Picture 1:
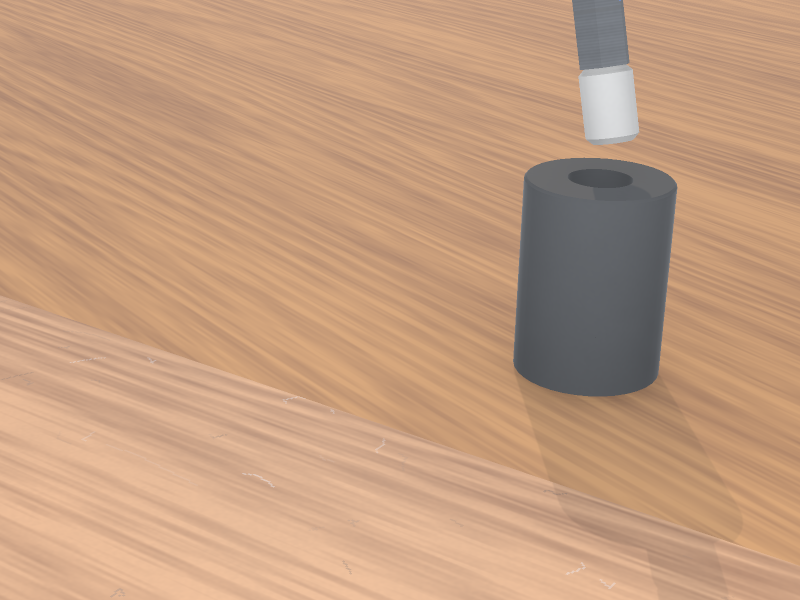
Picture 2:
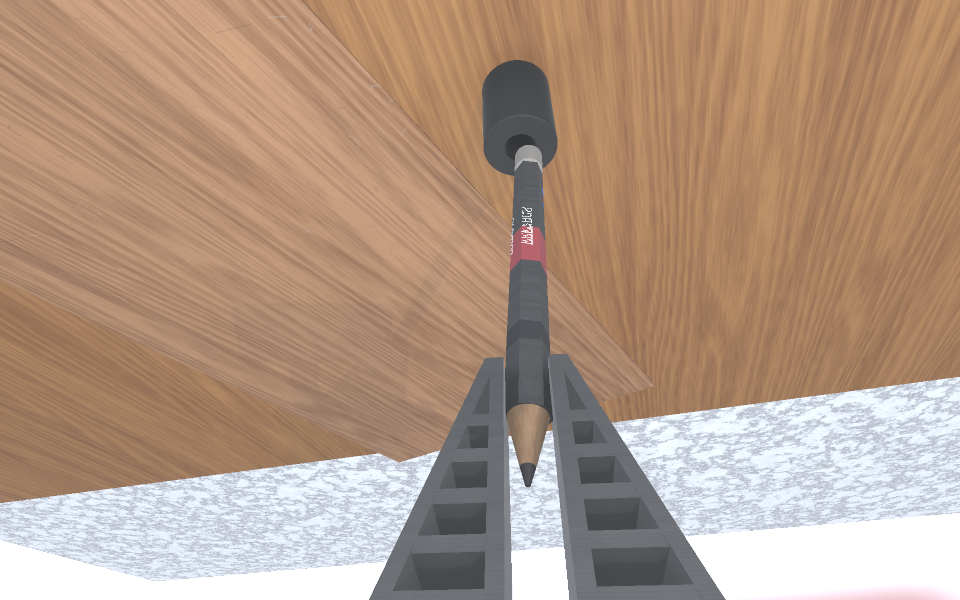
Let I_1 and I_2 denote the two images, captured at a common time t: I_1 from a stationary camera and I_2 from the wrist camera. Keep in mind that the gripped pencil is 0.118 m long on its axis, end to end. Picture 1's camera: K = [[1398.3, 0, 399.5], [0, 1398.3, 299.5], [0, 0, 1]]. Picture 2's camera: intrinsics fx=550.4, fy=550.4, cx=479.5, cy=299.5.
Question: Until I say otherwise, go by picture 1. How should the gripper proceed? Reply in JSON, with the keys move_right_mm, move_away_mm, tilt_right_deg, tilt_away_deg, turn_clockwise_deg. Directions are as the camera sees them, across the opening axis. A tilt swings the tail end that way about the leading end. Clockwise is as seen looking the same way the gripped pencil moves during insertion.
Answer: {"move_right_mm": -1.5, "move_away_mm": -1.8, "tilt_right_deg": 11, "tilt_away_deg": -10, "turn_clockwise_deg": 0}
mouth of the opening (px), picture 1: (600, 178)
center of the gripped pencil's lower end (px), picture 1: (613, 141)
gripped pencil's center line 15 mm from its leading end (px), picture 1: (602, 45)
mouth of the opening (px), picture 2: (520, 147)
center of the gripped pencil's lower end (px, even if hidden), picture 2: (528, 156)
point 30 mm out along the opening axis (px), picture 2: (526, 211)
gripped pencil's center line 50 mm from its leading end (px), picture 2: (528, 241)
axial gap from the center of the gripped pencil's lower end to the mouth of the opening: 5.5 mm
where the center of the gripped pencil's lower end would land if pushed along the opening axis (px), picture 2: (527, 145)
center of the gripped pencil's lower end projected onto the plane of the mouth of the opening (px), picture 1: (610, 175)

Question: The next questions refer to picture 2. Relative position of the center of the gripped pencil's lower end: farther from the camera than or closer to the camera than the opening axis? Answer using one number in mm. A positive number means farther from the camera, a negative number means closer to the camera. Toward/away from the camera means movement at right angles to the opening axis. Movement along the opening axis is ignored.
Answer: -0.5
